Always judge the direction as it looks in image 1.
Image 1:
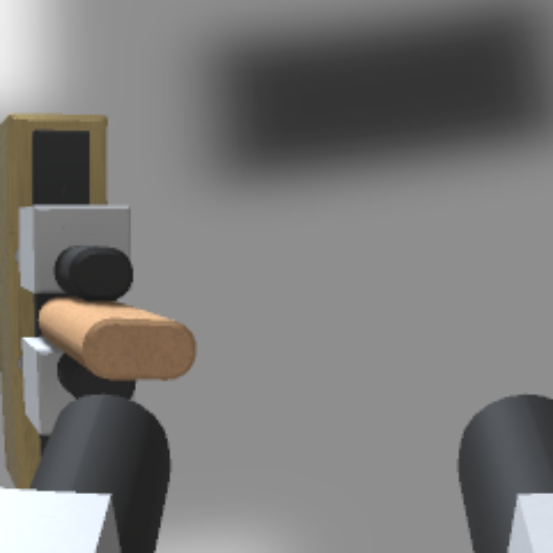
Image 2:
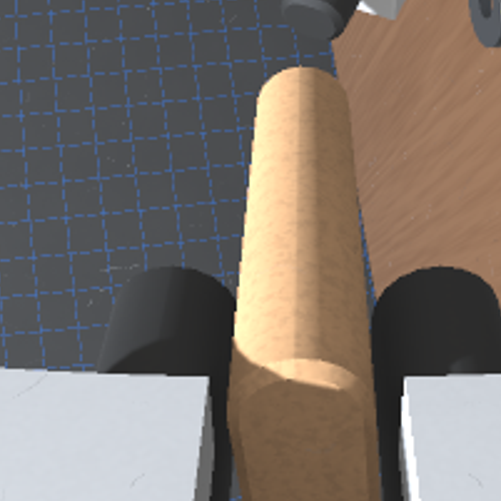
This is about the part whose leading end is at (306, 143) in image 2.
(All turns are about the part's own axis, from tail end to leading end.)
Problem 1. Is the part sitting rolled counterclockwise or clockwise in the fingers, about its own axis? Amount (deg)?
Clockwise, 5°
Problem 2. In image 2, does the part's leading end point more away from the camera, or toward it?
Away
